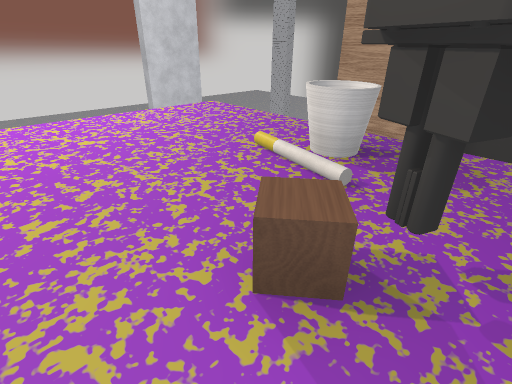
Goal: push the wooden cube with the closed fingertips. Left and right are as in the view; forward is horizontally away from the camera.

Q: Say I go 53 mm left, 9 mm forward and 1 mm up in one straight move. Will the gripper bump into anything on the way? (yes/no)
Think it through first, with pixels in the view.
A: Path of the gripper's tip: [410, 222] to [300, 209]
Height above the table: 32 mm to 33 mm
After 22 mm, a finger hits the wooden cube at [345, 191].
Answer: yes
